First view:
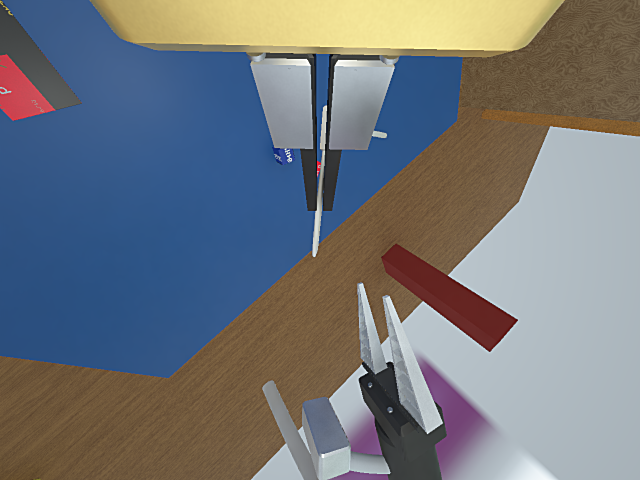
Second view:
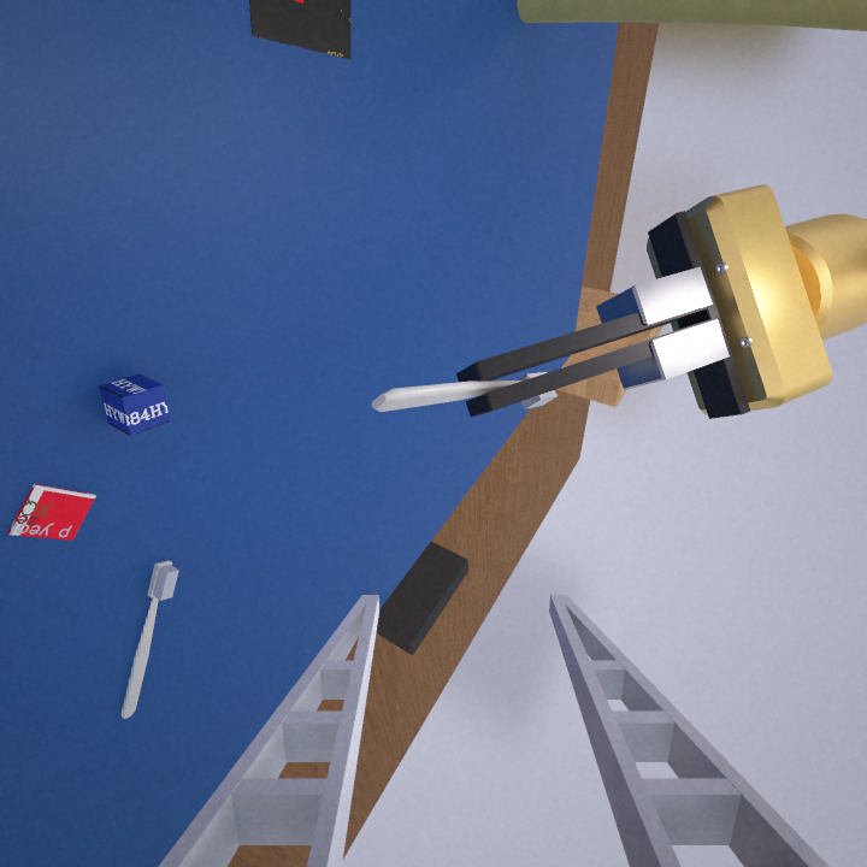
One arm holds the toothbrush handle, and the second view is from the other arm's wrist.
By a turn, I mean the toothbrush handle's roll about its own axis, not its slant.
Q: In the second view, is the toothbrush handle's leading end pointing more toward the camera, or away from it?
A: Toward
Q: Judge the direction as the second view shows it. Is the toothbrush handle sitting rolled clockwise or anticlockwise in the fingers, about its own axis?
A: Anticlockwise
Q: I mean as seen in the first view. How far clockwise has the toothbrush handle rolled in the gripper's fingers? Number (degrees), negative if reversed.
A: 13.2
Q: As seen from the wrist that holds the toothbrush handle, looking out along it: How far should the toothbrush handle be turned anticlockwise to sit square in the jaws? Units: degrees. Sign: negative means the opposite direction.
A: 13.2
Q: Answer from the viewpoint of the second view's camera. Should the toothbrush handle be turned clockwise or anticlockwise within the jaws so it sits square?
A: Clockwise
